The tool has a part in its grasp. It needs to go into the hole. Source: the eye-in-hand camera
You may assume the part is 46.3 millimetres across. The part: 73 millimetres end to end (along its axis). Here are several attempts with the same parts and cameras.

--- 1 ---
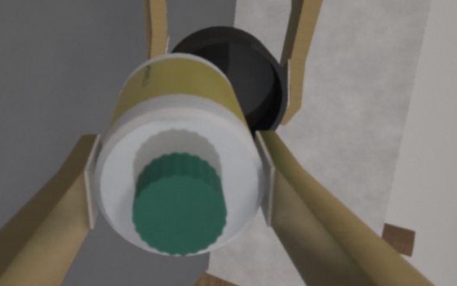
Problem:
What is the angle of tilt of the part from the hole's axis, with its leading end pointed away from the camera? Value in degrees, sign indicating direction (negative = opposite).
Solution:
0
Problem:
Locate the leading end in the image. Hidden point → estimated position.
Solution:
[176, 109]
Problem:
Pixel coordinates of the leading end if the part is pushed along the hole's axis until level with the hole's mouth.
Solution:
[176, 102]

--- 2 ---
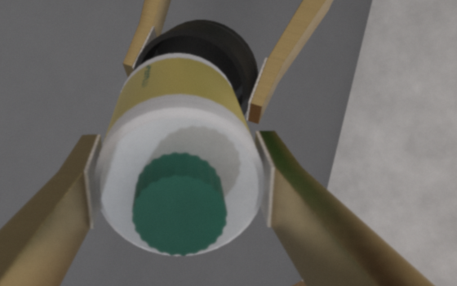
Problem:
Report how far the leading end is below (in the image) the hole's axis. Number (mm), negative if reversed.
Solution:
+2
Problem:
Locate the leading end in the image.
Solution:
[176, 109]
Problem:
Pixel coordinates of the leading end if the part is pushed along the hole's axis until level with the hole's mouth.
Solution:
[190, 94]

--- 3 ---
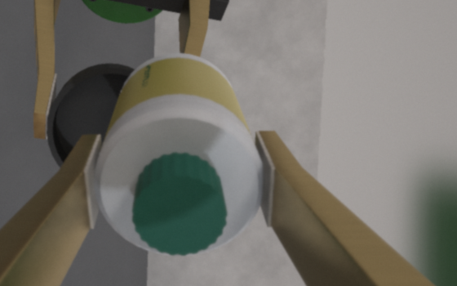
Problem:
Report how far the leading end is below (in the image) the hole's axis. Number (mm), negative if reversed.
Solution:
-10
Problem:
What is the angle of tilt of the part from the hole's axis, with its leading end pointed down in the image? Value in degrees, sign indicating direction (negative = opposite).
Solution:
-11
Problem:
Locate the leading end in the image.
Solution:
[176, 109]
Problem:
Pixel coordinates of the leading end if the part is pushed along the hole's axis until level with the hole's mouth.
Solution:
[173, 105]

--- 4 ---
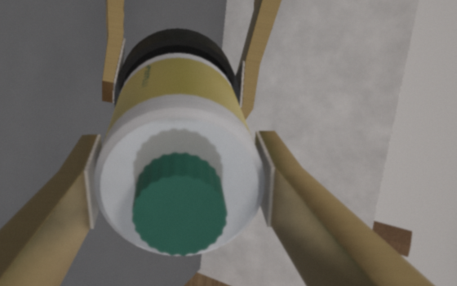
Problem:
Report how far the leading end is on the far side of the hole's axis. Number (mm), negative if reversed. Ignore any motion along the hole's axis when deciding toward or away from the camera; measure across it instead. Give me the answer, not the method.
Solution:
0
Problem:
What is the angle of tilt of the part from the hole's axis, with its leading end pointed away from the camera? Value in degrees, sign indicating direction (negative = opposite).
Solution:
0
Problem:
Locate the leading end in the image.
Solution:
[176, 109]
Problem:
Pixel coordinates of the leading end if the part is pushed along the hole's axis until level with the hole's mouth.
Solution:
[176, 101]

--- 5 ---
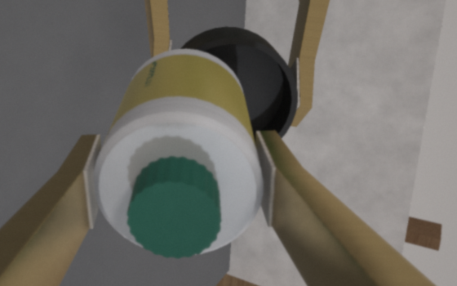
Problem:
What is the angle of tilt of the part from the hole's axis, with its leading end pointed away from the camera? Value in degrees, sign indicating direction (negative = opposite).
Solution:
-2
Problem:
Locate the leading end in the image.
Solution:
[184, 104]
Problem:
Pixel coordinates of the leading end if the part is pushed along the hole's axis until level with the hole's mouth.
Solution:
[184, 103]

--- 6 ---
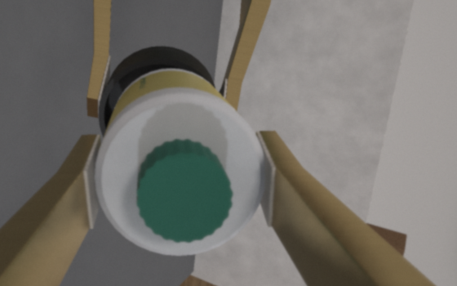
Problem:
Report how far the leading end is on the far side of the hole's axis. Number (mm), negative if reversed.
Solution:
-1
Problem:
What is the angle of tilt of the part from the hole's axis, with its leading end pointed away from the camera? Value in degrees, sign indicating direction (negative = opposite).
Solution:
+9
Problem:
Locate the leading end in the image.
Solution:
[169, 125]
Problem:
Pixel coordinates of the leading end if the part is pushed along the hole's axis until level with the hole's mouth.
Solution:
[170, 116]

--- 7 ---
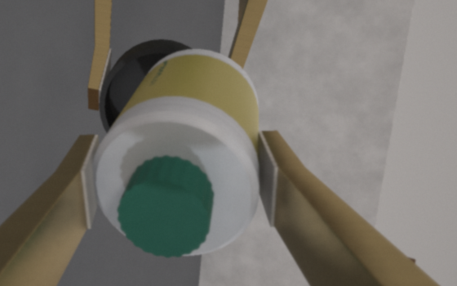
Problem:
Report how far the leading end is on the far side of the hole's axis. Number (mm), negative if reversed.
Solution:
-5
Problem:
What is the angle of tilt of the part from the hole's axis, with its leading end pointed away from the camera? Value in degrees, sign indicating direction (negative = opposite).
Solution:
-6
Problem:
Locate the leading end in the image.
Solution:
[197, 105]
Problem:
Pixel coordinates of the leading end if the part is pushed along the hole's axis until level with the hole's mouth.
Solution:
[195, 95]

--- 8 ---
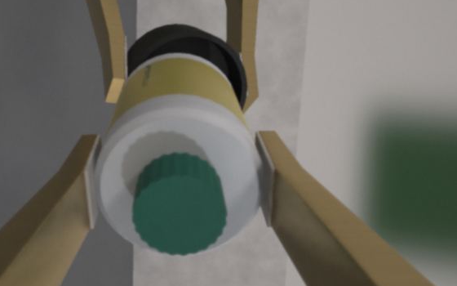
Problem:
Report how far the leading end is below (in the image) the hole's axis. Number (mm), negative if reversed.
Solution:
+3
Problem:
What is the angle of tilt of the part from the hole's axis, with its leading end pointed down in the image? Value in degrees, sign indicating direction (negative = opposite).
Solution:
-3
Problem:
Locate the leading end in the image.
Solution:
[176, 109]
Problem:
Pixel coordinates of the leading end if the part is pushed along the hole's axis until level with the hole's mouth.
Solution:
[171, 103]
